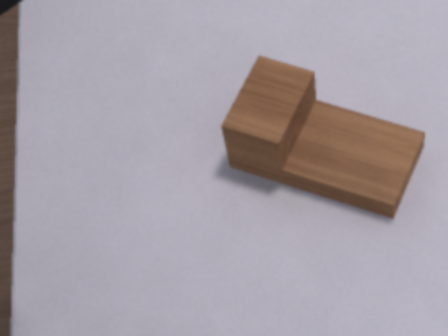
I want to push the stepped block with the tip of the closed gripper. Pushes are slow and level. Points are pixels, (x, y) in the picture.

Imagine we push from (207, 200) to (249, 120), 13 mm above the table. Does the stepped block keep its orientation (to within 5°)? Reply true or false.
false
